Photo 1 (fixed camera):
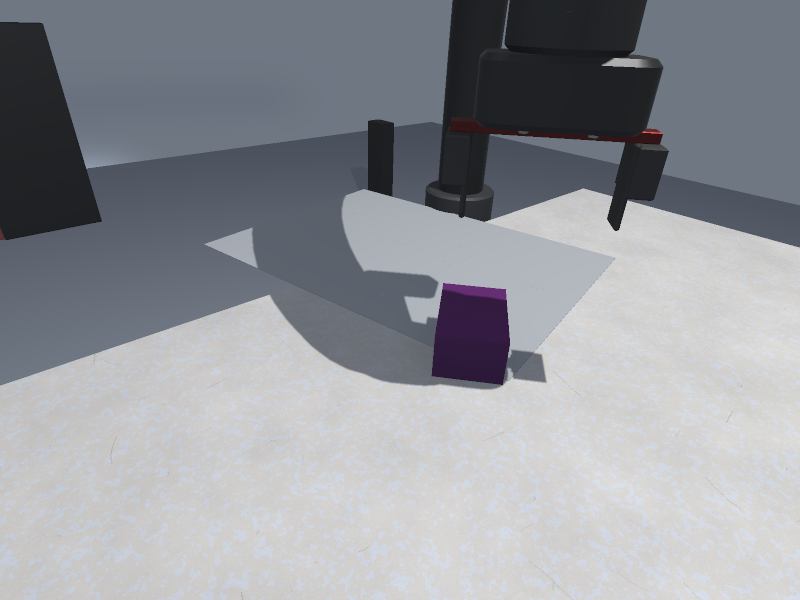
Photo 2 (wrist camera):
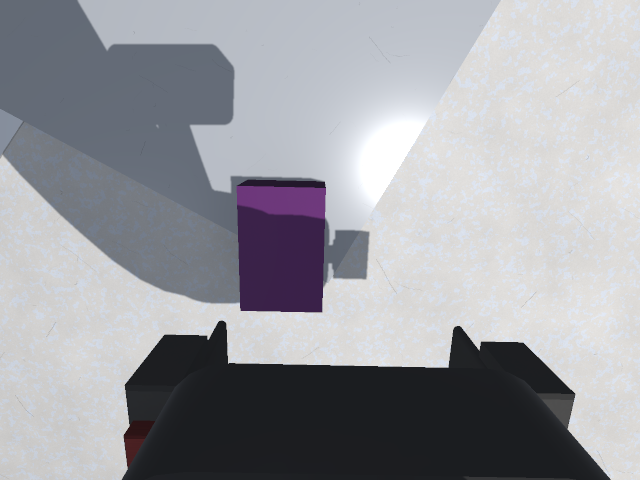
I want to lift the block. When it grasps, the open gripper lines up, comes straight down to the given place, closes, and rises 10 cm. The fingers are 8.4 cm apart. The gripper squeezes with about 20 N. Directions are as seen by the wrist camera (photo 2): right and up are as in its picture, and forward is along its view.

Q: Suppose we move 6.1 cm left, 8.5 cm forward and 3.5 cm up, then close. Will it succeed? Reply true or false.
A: false
